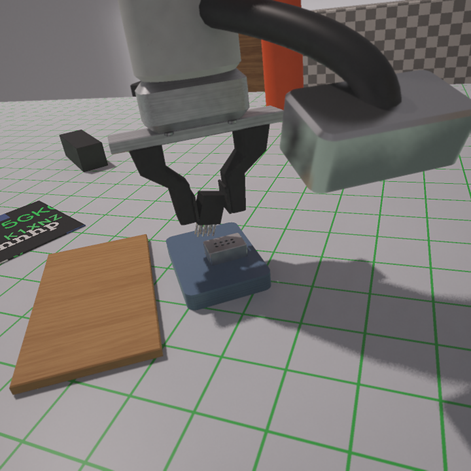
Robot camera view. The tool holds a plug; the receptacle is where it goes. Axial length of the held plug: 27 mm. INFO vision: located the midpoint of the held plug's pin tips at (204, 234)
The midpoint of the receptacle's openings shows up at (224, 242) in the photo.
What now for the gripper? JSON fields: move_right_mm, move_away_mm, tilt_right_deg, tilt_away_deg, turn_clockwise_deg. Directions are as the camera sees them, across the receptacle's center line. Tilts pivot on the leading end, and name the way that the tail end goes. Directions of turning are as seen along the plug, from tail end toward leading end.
{"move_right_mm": 11.4, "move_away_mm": -6.3, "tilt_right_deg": -18, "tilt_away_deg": -3, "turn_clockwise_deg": 13}
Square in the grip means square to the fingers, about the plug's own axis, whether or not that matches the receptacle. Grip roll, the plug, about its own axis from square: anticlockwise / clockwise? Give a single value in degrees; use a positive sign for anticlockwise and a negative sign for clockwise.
13
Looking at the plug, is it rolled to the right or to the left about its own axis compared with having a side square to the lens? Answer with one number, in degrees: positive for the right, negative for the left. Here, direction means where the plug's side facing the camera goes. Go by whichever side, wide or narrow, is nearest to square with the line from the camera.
31
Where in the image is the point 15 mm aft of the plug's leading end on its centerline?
(208, 212)
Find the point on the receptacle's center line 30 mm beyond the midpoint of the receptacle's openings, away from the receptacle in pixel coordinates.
(218, 197)
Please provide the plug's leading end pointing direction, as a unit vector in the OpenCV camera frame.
[-0.20, 0.89, 0.41]
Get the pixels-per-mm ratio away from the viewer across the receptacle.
0.8
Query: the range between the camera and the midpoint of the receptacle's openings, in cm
24.9 cm
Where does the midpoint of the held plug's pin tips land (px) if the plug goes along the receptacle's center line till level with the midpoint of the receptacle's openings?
(205, 240)
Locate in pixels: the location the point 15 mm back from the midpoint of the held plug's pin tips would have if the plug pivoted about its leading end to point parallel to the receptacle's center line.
(200, 212)
